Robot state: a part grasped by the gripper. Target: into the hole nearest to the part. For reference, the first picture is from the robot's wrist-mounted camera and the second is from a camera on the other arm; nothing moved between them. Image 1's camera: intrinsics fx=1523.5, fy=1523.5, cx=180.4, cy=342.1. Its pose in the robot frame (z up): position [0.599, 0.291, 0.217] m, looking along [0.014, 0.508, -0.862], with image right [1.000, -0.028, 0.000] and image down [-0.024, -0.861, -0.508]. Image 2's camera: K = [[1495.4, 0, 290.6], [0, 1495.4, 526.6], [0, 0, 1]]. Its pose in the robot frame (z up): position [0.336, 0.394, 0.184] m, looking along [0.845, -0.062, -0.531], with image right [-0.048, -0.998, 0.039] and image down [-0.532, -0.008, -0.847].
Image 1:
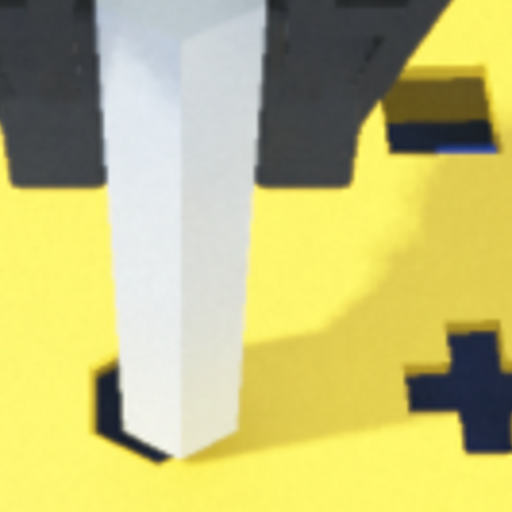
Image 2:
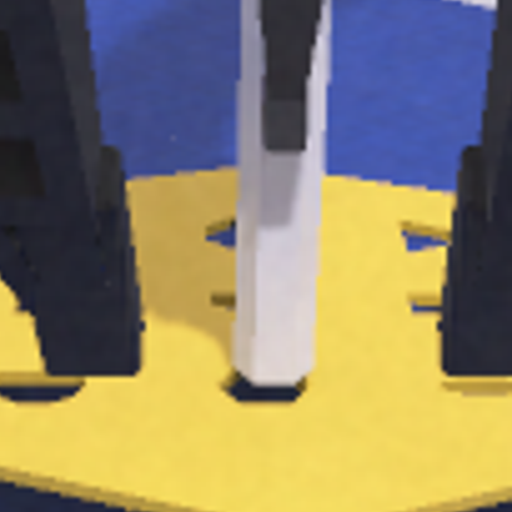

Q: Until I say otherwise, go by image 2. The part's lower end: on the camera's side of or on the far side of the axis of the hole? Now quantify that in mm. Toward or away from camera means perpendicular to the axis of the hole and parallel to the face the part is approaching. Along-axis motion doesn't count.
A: 3.0 mm to the far side

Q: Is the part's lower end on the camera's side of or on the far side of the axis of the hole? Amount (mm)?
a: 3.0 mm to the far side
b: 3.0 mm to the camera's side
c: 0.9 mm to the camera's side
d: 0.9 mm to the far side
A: a

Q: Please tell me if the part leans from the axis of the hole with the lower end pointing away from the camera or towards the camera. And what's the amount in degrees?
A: 0.0°

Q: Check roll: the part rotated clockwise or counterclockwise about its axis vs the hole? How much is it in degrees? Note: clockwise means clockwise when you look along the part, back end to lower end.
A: 2.2° clockwise

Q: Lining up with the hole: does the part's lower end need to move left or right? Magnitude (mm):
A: 1.7 mm left

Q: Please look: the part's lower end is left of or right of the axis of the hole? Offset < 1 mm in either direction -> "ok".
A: Right
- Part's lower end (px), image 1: [180, 401]
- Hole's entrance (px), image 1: [156, 397]
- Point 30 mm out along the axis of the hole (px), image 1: [153, 263]
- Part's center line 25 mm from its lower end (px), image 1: [180, 291]
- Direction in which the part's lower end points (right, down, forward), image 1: [0.00, 0.51, 0.86]
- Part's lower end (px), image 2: [273, 367]
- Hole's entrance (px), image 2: [263, 384]
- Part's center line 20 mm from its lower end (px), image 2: [276, 272]
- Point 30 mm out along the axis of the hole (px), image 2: [268, 239]
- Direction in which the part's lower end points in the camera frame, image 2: [-0.04, 0.85, 0.53]
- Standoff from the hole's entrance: 2.2 mm
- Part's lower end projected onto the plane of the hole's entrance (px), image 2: [272, 378]
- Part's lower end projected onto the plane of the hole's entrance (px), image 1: [180, 410]

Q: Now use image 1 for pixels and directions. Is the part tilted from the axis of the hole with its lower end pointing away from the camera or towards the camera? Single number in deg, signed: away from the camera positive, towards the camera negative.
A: 0.0

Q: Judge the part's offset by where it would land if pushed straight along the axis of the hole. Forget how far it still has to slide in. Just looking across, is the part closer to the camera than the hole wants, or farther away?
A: closer

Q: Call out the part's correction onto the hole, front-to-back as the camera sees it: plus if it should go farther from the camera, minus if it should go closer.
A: +1.9 mm
